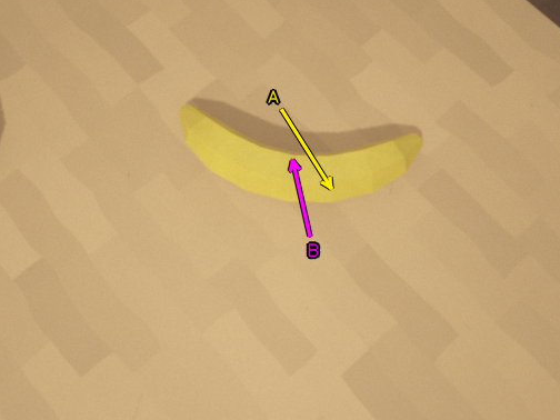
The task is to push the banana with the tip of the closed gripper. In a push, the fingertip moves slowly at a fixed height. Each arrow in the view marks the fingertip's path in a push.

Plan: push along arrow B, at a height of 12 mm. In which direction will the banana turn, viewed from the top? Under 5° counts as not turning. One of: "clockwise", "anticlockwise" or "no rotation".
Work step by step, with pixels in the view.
The push goes from (309, 235) to (292, 160).
In the view, it goes mostly up.
The center of mass is at (293, 162).
The push's line passes through the center of mass.
Pushing up, through the center of mass, slides it with almost no turn.
Answer: no rotation
